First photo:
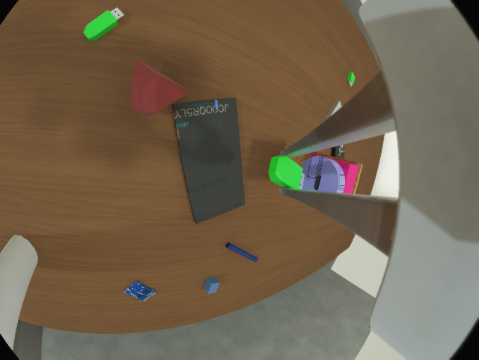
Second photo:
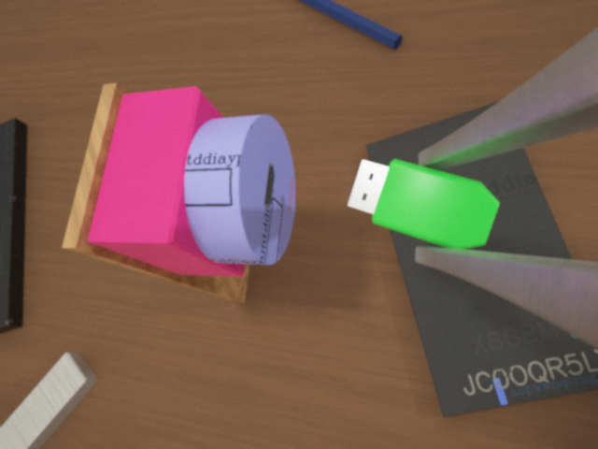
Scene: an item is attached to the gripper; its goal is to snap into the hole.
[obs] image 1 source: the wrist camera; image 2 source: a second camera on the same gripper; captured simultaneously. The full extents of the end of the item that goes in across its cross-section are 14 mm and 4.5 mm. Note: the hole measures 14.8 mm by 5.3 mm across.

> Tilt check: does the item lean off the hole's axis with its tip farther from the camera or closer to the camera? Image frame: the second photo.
farther
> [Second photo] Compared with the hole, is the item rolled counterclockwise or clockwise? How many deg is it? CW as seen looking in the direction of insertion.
16 deg counterclockwise
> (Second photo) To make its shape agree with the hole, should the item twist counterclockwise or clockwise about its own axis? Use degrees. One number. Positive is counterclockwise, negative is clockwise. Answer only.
-16
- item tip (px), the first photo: (301, 182)
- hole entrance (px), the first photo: (317, 182)
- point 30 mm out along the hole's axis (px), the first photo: (299, 182)
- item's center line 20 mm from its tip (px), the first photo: (288, 174)
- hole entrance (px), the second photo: (269, 186)
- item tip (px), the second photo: (356, 183)
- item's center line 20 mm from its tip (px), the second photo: (421, 203)
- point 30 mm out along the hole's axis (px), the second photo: (363, 184)
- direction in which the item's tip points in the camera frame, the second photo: [-0.87, -0.31, 0.39]
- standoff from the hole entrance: 28.0 mm
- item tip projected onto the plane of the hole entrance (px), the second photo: (269, 185)
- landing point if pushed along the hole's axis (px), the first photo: (317, 182)
